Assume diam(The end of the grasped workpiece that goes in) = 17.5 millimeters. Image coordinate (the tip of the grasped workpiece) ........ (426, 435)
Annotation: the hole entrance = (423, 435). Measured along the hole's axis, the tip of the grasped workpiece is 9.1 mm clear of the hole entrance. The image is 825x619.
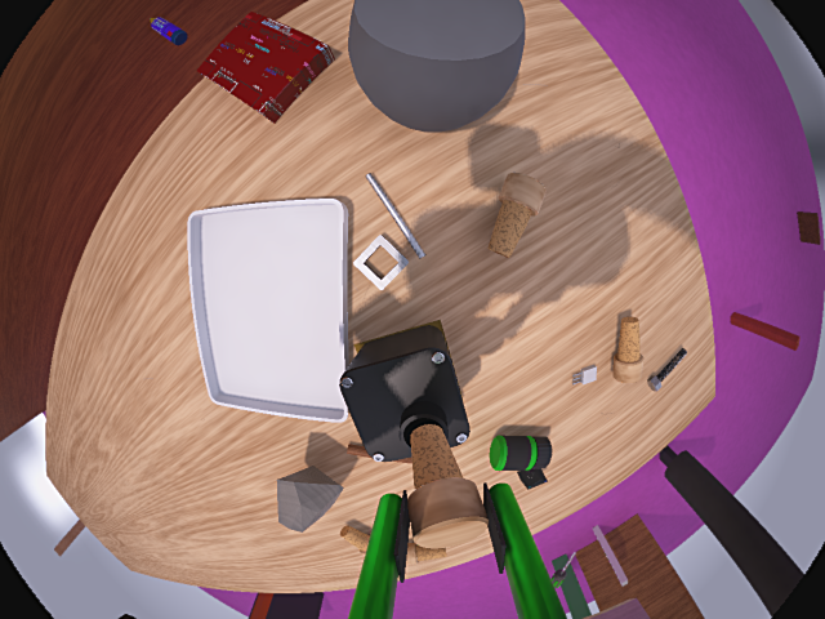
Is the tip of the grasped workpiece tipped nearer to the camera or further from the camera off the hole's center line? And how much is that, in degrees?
nearer, 17 degrees
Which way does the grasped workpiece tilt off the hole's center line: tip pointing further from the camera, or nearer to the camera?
nearer
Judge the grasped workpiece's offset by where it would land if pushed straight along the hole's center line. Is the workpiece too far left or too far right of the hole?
right
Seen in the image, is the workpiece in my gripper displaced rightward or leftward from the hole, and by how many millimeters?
Rightward, 1 mm
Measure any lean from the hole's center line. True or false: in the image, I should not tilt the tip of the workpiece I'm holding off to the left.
True
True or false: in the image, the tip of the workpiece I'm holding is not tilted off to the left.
False
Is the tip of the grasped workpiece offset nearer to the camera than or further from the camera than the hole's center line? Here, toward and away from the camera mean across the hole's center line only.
nearer
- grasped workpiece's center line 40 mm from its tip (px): (448, 521)
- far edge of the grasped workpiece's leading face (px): (426, 445)
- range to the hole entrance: 13.6 cm
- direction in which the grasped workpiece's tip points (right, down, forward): [-0.15, -0.41, 0.90]
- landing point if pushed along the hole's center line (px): (426, 424)
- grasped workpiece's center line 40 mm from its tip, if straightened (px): (428, 504)
